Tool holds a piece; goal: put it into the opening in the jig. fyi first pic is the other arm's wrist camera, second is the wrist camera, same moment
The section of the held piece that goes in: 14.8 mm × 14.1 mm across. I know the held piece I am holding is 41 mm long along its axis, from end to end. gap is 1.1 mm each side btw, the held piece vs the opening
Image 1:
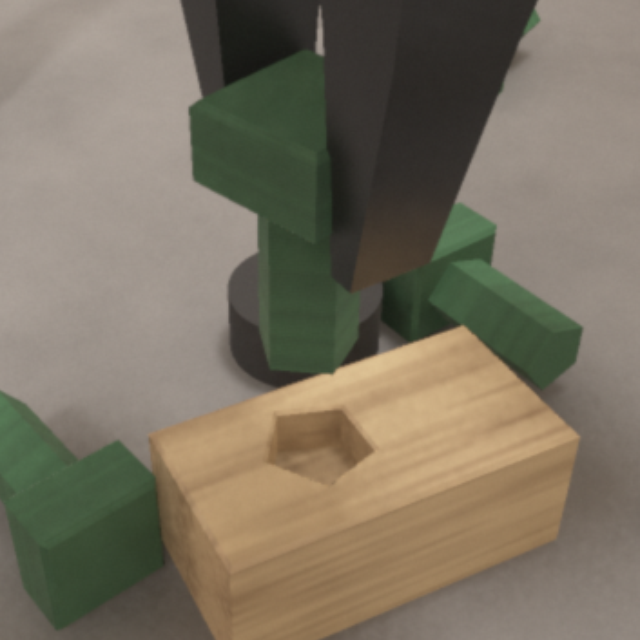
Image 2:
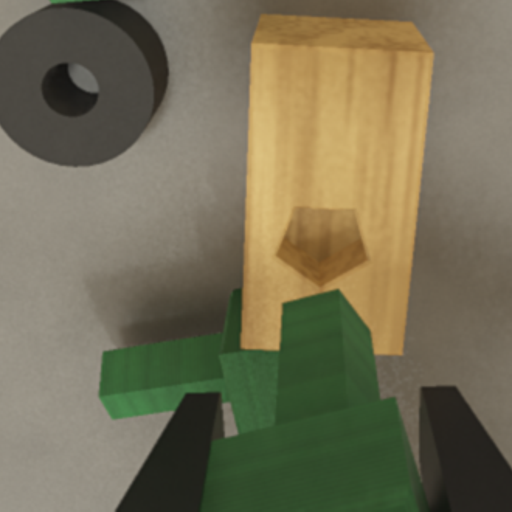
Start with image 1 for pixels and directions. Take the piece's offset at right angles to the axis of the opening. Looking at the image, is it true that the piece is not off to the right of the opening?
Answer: Yes
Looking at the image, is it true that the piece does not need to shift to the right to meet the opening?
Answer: No
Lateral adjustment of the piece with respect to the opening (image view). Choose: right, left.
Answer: Right
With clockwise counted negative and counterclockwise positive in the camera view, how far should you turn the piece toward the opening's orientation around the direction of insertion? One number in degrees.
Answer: -19°
